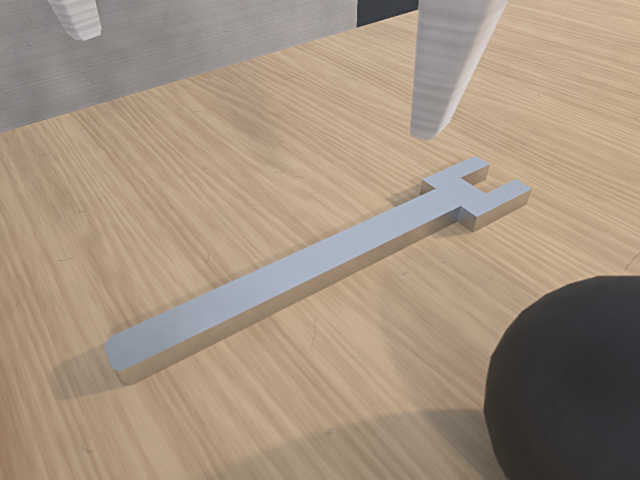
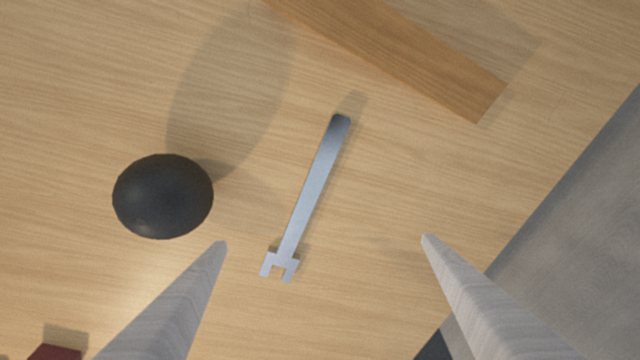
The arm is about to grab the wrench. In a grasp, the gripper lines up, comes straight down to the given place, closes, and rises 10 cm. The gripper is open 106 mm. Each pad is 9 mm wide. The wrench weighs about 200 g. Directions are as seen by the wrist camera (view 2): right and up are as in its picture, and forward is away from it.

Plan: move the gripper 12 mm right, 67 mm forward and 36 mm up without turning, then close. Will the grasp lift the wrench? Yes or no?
No
